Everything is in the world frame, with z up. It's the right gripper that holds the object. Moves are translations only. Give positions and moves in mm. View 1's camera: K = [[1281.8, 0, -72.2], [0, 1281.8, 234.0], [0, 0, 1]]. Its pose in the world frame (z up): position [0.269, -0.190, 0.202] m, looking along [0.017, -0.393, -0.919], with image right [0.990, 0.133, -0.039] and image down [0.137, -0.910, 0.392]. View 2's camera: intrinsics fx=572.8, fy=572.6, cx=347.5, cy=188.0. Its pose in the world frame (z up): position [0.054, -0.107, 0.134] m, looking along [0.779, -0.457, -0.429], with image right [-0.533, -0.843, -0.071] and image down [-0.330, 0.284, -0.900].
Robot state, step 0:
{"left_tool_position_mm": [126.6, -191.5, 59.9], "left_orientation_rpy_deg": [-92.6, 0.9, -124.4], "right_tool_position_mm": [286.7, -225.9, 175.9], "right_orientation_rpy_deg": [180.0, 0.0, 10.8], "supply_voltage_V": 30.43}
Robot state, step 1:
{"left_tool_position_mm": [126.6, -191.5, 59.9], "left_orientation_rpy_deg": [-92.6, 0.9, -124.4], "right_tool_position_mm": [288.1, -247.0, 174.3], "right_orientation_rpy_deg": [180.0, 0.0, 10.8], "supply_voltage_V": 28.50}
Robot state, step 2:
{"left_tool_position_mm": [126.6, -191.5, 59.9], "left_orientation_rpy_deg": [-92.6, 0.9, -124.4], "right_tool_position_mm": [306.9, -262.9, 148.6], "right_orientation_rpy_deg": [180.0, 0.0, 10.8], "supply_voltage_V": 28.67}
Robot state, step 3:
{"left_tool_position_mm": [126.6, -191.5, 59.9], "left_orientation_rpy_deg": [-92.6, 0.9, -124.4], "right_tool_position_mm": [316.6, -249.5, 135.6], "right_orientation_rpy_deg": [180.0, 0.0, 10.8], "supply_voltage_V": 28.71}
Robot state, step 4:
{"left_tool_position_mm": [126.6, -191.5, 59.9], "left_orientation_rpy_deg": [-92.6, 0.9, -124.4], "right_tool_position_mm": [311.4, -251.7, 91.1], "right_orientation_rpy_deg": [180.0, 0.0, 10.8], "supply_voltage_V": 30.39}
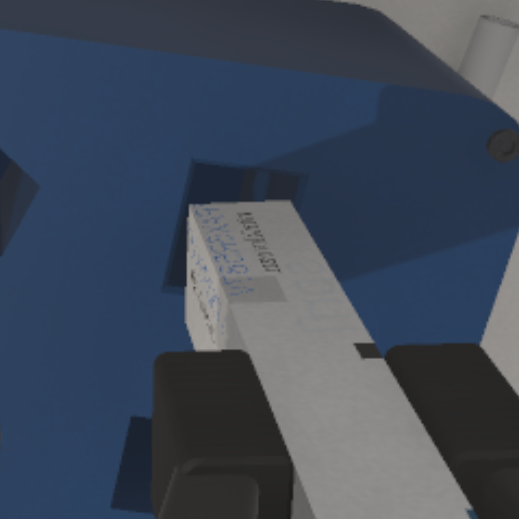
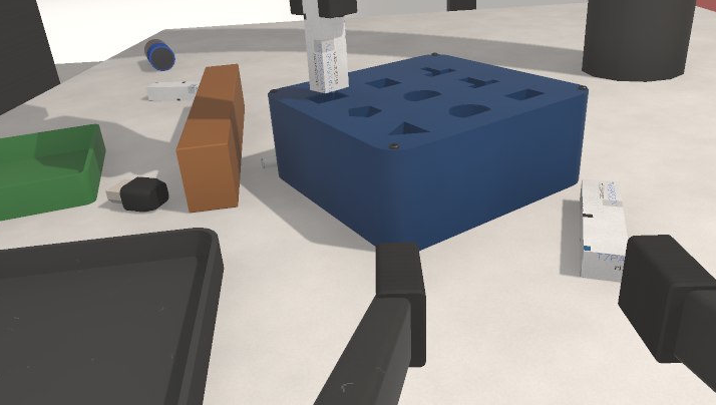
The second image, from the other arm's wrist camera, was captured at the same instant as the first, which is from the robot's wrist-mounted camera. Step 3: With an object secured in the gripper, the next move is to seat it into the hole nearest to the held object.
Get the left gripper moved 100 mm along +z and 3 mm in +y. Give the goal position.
[126.6, -188.5, 159.9]
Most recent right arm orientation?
[180.0, 0.0, 10.8]
